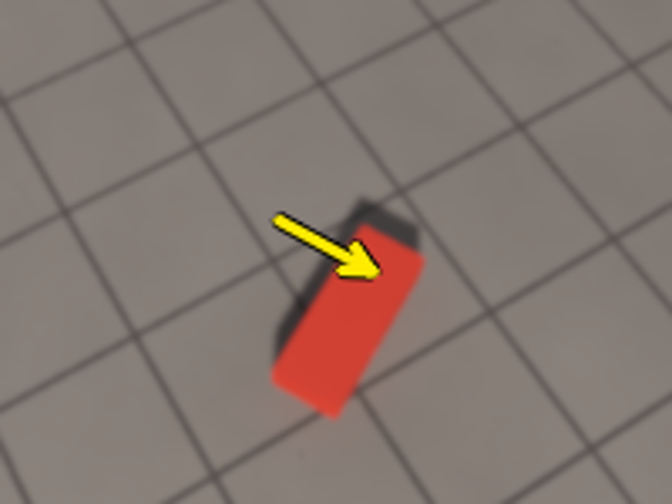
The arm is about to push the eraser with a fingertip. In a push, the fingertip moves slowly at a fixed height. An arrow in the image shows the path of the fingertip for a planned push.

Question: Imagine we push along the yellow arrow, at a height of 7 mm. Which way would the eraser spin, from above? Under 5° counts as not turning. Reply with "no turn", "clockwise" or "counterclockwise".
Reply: clockwise
